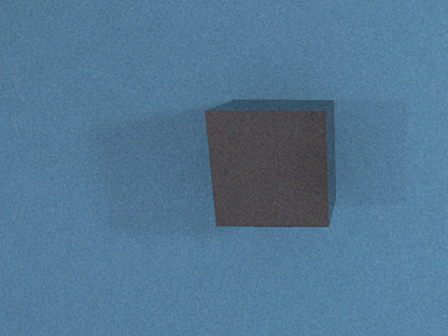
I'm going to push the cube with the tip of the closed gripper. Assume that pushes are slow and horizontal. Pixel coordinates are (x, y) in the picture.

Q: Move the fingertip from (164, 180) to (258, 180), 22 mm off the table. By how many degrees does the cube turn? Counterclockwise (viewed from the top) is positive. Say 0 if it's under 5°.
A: 23
